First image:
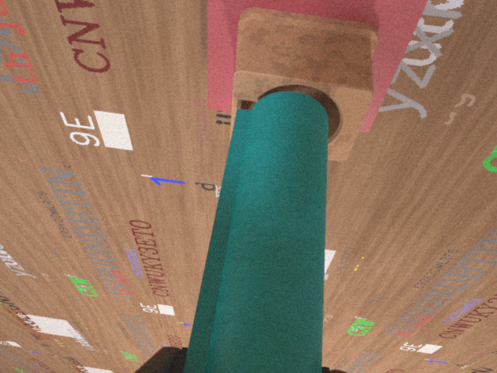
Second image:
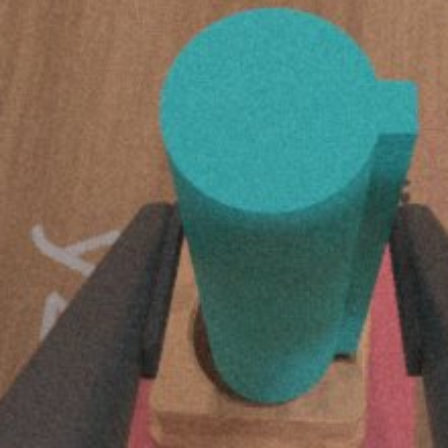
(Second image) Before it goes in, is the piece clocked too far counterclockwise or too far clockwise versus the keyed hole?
counterclockwise
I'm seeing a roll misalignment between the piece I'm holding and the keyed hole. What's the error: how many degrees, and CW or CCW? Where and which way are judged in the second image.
3° CCW
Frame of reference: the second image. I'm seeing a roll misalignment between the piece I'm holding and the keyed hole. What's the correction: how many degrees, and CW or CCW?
3° CW
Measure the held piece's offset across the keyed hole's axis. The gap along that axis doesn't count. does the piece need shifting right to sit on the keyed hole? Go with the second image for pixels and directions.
no
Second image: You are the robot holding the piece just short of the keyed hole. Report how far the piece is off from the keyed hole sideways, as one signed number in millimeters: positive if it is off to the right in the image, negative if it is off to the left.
+2 mm
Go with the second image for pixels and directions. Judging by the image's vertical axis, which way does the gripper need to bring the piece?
Up
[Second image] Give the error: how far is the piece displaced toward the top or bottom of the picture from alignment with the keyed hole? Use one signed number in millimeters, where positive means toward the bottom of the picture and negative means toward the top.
+2 mm
